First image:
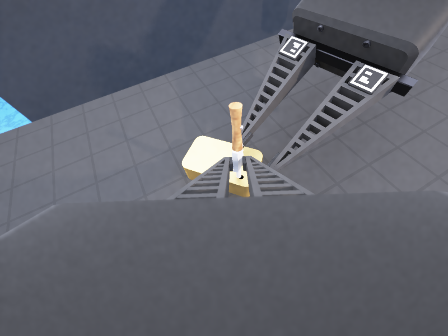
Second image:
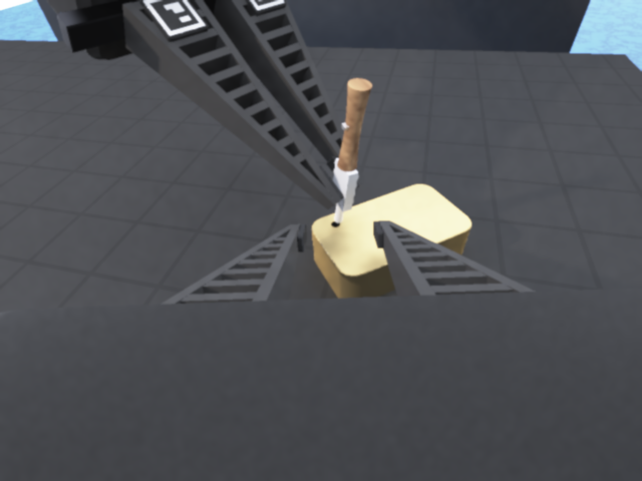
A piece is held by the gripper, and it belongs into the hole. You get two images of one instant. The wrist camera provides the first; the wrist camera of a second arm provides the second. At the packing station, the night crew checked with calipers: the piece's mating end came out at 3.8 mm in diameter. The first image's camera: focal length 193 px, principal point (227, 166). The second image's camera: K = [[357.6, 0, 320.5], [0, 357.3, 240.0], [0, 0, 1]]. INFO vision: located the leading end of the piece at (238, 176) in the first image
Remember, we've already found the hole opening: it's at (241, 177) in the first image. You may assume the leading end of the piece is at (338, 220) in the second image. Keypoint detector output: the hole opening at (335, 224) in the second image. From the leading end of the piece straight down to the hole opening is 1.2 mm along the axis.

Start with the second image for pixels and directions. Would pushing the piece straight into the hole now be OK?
No. Swing the piece's top 7 degrees to the left and 6 degrees away from the viewer, pivoting on its tip. Shift the piece 1 mm to the left and 1 mm toward the viewer. Then guide it straight in.
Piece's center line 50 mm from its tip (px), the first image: (236, 127)
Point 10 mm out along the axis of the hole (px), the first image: (241, 170)
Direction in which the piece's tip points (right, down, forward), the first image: [0.07, 0.67, 0.74]
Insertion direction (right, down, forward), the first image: [0.07, 0.54, 0.84]
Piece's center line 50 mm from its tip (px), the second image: (353, 125)
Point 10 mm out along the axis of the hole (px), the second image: (335, 207)
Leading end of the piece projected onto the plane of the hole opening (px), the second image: (338, 222)
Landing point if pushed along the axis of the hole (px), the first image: (238, 177)
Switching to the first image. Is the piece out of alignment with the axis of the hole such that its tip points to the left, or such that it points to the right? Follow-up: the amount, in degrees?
0 degrees
